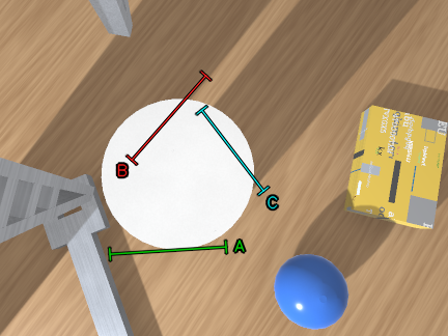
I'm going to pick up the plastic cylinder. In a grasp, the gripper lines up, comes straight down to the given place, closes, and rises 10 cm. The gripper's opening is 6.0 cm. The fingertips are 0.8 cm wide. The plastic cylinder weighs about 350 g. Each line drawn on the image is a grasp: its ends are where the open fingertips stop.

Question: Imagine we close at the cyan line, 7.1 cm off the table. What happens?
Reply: It slips out as the fingers close.
